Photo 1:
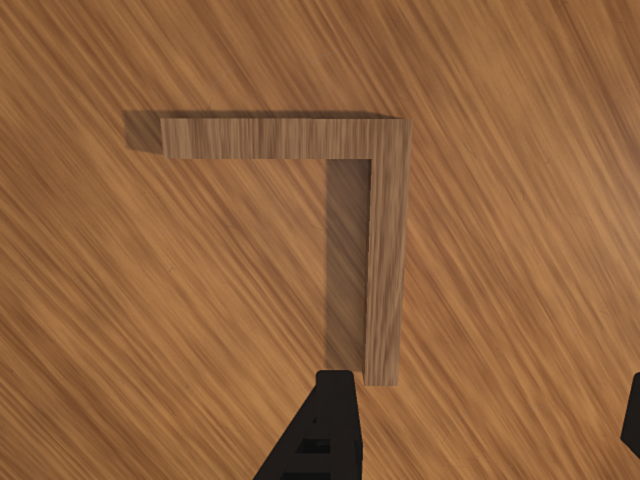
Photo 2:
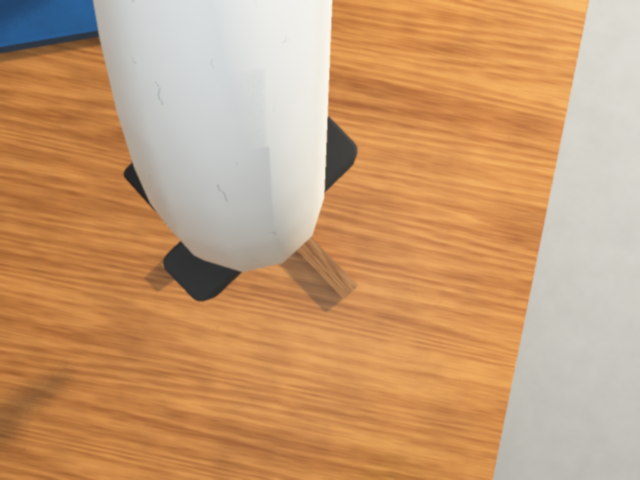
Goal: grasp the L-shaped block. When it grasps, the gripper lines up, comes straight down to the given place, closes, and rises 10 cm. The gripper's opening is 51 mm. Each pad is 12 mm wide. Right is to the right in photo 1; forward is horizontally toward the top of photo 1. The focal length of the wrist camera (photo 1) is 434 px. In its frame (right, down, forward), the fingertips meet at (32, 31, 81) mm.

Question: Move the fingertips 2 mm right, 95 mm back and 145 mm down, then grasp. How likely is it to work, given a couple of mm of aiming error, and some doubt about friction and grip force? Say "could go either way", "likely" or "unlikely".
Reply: could go either way

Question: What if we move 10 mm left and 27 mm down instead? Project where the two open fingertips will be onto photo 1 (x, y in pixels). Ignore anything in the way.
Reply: (304, 335) and (510, 336)
